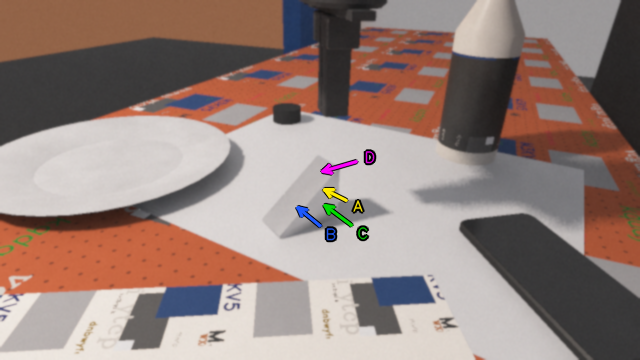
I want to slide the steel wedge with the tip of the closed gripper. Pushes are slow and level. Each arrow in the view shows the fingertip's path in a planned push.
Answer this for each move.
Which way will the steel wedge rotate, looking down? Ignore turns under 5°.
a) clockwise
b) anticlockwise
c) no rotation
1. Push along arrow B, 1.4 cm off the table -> a
